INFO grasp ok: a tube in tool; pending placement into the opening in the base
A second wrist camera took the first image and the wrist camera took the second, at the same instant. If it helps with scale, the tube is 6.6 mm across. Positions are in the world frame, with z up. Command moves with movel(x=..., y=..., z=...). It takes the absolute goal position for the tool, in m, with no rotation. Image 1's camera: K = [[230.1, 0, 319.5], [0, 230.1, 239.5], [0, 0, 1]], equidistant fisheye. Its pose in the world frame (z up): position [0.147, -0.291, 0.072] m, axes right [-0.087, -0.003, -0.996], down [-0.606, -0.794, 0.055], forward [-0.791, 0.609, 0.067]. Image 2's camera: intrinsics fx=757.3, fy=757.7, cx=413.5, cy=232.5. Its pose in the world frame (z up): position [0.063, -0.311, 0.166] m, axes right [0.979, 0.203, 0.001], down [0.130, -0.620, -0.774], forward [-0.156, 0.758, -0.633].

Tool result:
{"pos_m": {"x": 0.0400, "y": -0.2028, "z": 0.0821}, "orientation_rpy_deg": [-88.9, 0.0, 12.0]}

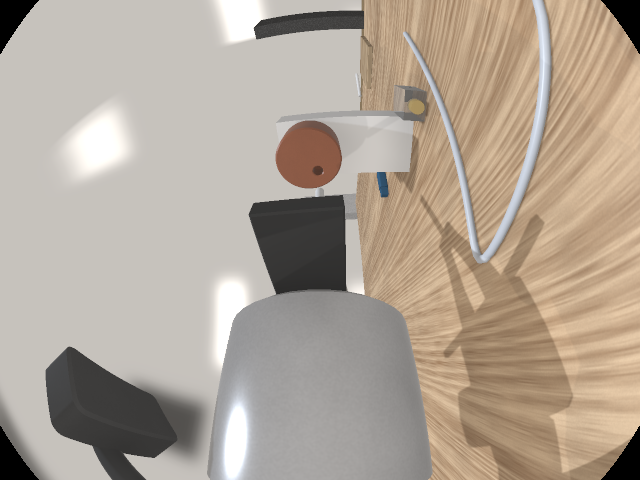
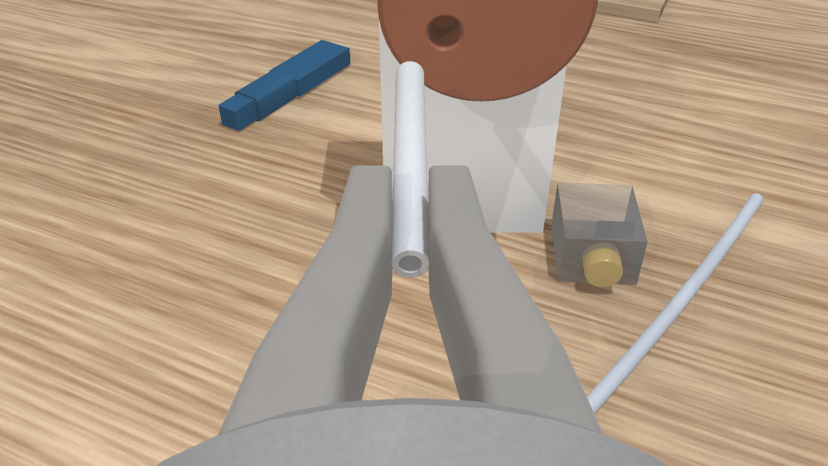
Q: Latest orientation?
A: [-88.9, 0.0, 12.0]
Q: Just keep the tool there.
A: movel(x=0.0400, y=-0.2028, z=0.0821)
